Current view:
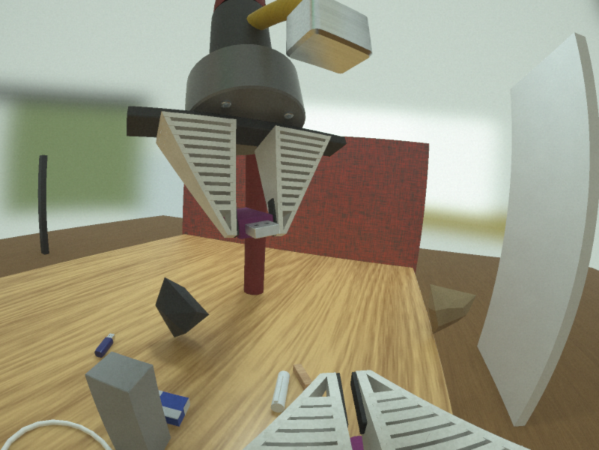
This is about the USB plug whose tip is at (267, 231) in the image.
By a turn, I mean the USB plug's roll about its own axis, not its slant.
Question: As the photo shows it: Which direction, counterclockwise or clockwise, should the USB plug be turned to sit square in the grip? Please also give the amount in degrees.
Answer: 9 deg clockwise
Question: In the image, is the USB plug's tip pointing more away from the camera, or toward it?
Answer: toward
